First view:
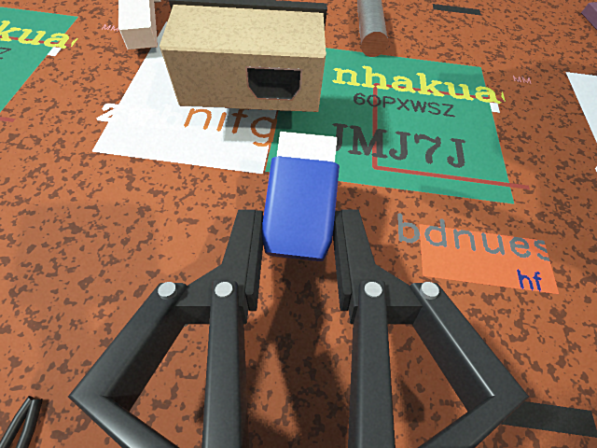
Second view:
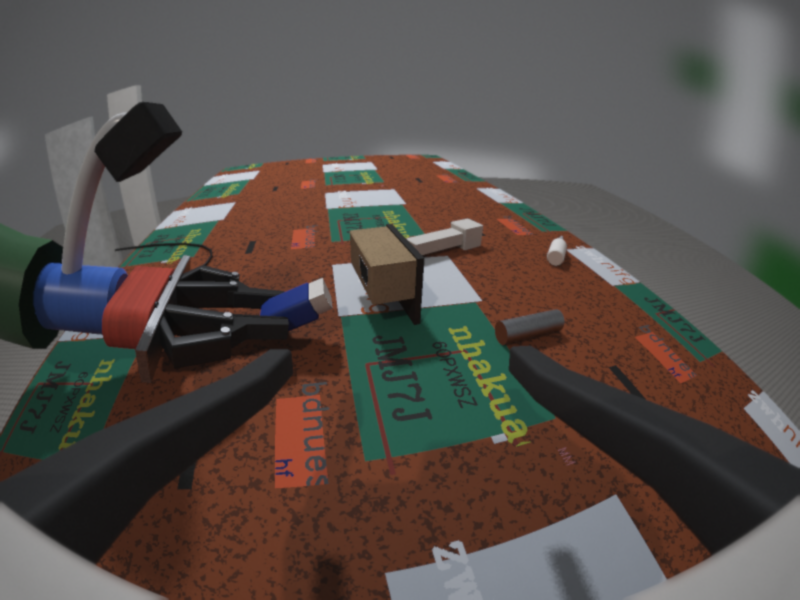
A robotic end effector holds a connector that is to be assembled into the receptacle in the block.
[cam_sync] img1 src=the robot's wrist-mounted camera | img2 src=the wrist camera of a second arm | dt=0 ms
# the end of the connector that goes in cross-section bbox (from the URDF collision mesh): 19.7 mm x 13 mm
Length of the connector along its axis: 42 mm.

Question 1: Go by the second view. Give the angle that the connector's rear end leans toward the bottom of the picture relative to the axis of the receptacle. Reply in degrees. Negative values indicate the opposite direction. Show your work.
Tip at (327, 294)
30 mm back along its center line: (283, 312)
If it were straight, that would be at (277, 302)
The difference has a component of 11.8 px toward the bottom of the picture
At about 1.68 px/mm, that's 11.8 / 1.68 = 7.0 mm
Its rear end leans asin(7.0 / 30) = 13° that way, so its tip points toward the top of the picture
Answer: 13
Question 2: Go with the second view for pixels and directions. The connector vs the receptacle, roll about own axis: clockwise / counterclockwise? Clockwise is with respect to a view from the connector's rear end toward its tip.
counterclockwise
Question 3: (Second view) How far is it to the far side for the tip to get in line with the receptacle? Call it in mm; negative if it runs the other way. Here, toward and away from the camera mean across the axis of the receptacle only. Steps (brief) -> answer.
The second view: tip at (327, 294), receptacle at (363, 271)
The first view: tip at (308, 142), receptacle at (274, 84)
Let g be the gap along the axis, d the offset away from the second view's camera, and s the offset downward in the second view
s ≈ 10.1 mm
In the second view it looks 23.2 mm out along the axis: 0.98 g + 0.21 d = 23.2
In the first view it looks 13.6 mm across the axis (right is positive): -0.84 d + 0.55 s = 13.6
Solving: g = 25.7 mm, d = -9.6 mm
Answer: 9.6
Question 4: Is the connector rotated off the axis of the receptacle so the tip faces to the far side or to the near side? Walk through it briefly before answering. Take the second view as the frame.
If it were straight, the connector would be seen about 84° from end-on
It's seen about 99° from end-on
Its rear end leans 99 - 84 = 15° to the far side, so its tip points to the near side
Answer: near side
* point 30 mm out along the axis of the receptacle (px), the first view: (271, 141)
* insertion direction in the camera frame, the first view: [0.00, -0.87, 0.49]
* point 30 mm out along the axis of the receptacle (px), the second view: (317, 278)
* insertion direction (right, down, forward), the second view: [0.94, -0.16, 0.30]
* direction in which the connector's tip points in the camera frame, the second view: [0.93, -0.38, 0.03]
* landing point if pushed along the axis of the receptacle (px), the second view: (369, 287)
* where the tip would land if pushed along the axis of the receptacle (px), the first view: (307, 94)
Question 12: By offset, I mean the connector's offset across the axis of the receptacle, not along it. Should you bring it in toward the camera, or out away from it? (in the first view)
In toward the camera
